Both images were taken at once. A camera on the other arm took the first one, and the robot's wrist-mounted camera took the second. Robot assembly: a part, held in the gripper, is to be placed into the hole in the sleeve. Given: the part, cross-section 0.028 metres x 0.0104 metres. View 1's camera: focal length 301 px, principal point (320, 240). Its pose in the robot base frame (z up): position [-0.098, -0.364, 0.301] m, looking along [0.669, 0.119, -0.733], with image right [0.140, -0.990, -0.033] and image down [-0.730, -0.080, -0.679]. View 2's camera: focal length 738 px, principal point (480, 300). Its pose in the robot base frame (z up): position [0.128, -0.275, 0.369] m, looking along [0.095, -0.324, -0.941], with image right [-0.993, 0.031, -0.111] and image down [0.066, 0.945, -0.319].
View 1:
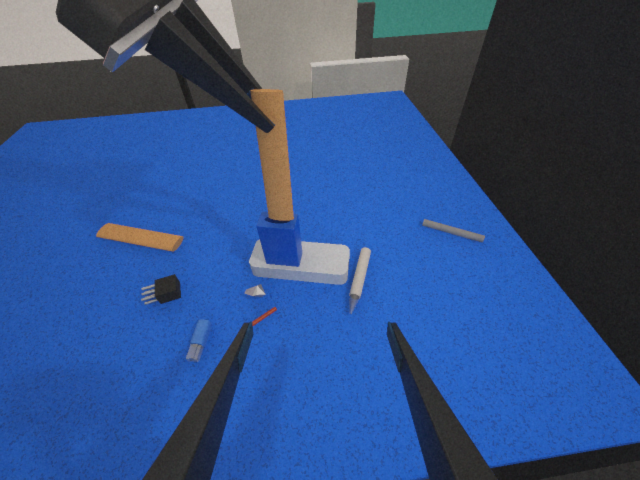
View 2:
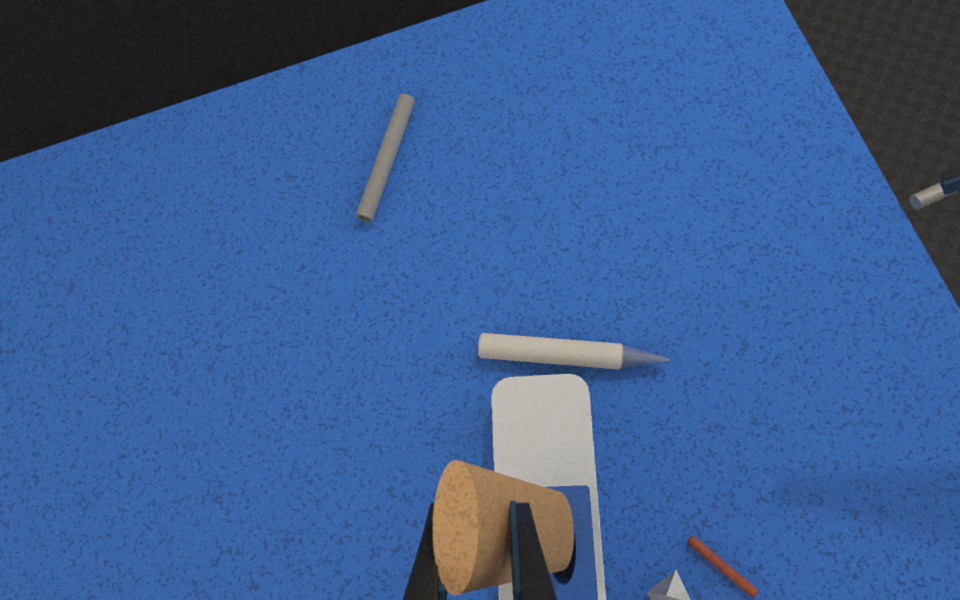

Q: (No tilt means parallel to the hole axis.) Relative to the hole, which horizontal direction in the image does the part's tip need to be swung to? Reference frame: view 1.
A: Right

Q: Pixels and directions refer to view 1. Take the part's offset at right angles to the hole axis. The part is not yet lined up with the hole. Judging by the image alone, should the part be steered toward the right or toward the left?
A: Toward the left

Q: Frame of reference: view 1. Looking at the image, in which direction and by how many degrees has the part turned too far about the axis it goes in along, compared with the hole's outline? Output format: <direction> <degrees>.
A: clockwise 2

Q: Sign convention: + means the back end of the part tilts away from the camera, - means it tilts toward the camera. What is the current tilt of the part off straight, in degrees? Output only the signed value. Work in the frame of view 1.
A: +9

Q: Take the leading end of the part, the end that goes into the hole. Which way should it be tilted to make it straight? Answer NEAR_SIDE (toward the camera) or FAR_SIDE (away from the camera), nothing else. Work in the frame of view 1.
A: FAR_SIDE

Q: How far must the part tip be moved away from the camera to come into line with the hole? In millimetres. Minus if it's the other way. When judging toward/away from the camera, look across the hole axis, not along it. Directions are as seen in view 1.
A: +1.5

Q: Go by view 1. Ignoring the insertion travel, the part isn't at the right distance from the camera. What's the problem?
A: It's too close to the camera.
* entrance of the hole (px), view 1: (277, 219)
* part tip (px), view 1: (281, 217)
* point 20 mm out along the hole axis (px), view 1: (274, 205)
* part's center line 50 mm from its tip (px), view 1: (276, 174)
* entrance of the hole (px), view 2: (561, 543)
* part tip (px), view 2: (559, 530)
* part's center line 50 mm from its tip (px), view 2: (530, 529)
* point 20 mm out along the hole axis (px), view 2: (560, 543)
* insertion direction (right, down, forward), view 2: [0.11, 0.32, 0.94]
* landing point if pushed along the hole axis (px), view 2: (559, 530)
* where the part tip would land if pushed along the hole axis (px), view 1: (281, 220)

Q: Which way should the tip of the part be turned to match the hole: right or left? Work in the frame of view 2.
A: Left

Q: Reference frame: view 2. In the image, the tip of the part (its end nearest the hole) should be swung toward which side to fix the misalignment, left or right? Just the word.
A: left
